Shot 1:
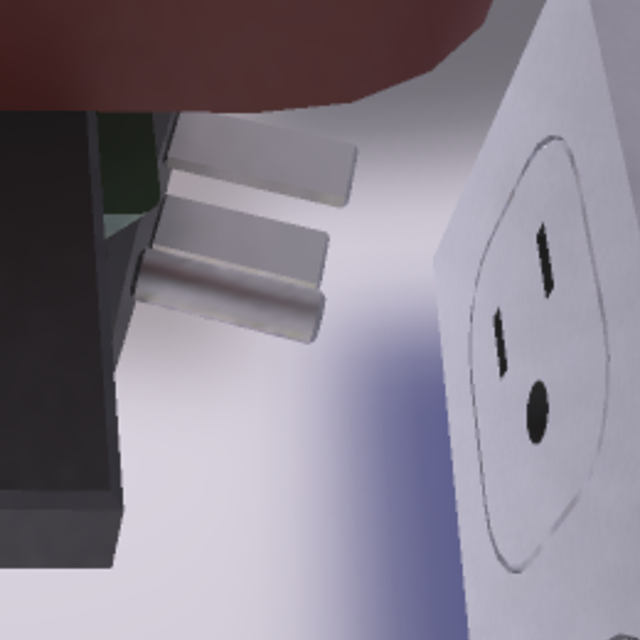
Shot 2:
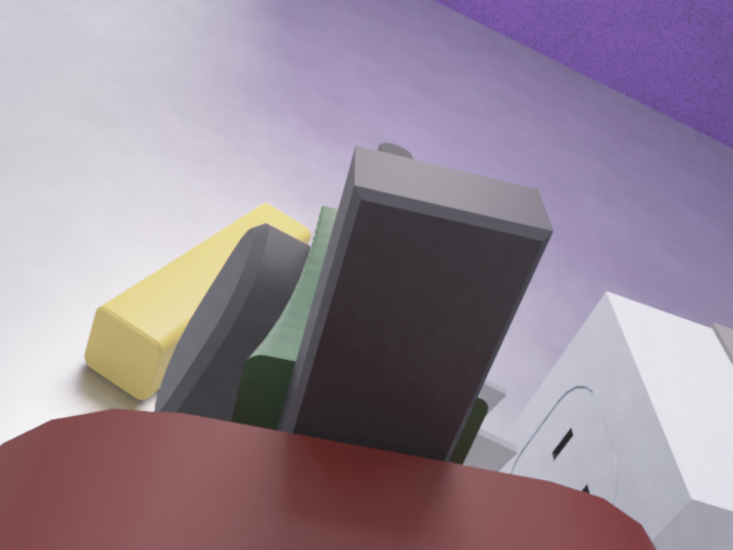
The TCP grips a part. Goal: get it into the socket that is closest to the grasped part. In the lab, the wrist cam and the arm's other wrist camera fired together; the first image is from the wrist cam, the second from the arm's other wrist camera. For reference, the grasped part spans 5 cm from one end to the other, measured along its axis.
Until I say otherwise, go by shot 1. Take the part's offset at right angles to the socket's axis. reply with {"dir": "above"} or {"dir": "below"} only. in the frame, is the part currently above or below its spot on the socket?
{"dir": "above"}

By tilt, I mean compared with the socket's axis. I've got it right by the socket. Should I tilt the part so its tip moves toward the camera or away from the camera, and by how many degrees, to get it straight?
Tip away from the camera, 6°

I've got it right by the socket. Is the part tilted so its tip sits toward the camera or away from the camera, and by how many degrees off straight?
Tip toward the camera, 6°

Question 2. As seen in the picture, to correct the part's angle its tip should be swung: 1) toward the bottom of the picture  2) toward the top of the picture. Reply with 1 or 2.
2

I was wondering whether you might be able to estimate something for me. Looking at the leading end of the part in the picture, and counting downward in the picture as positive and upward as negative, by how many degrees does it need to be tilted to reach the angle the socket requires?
-8°

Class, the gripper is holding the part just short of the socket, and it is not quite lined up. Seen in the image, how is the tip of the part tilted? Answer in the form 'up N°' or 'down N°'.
down 8°

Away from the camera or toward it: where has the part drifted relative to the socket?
Away from it

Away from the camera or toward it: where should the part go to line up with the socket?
Toward it
